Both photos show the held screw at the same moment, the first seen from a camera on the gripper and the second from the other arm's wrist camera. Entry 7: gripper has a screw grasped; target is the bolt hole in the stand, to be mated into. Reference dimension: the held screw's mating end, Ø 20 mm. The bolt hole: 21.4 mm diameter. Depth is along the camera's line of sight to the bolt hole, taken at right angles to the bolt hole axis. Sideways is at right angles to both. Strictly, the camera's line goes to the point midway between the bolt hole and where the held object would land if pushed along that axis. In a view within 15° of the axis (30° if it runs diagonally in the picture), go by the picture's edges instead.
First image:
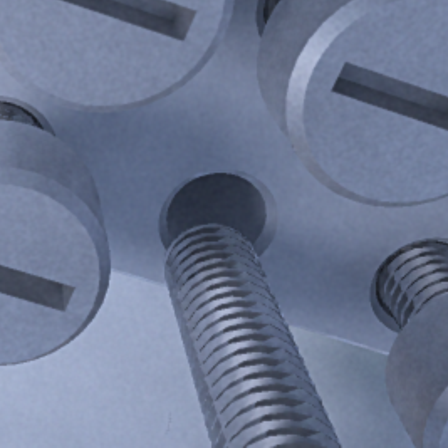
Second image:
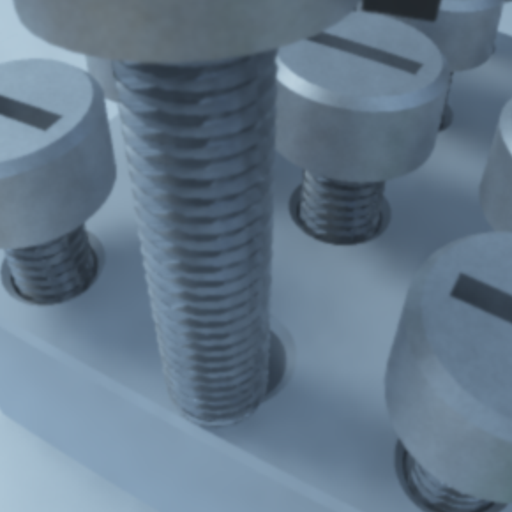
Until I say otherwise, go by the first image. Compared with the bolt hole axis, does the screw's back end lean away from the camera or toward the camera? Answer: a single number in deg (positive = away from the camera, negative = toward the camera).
0
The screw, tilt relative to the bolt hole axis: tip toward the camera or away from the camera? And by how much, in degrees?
0°
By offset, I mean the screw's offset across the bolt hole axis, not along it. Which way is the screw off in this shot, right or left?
It's off to the left.
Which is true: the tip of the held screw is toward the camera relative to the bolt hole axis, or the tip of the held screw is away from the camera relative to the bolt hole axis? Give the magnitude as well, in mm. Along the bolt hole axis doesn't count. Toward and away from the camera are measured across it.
7 mm away
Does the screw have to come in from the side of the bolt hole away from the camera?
Yes
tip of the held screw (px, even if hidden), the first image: (207, 260)
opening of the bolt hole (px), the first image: (218, 222)
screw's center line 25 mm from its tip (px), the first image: (234, 334)
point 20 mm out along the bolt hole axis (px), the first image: (240, 275)
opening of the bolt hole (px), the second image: (235, 354)
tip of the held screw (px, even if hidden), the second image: (217, 385)
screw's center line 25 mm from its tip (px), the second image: (211, 308)
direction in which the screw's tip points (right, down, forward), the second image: [0.02, 0.59, 0.81]
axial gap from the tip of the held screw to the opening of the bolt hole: 1 mm
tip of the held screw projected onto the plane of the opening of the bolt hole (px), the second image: (217, 388)
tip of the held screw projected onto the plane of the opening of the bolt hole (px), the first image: (206, 257)
